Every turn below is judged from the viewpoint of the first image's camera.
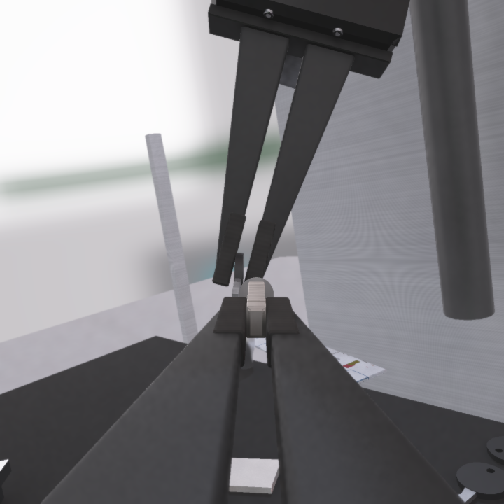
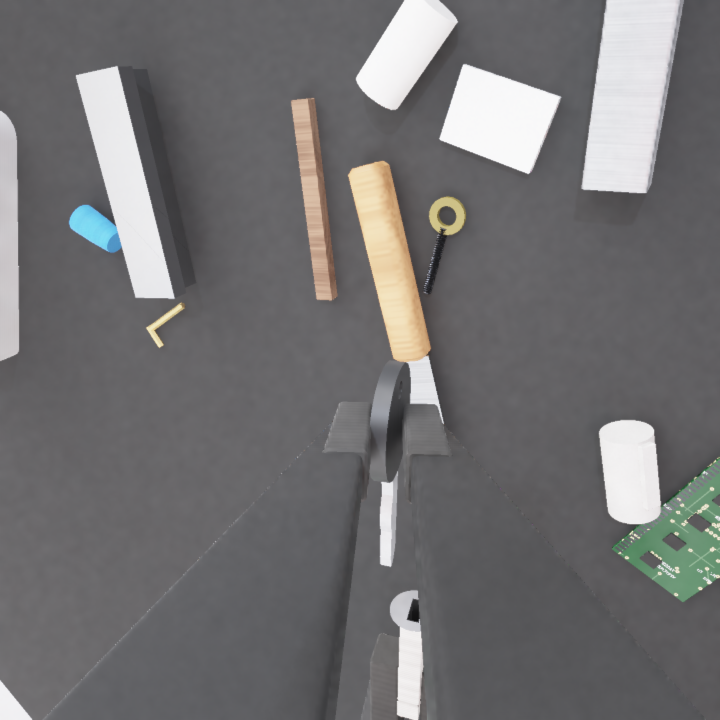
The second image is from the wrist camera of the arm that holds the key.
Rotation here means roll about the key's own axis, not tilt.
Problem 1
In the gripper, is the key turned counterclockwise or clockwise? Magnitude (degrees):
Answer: 12 deg counterclockwise
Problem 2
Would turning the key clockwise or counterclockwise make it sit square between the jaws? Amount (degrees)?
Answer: 12 deg clockwise
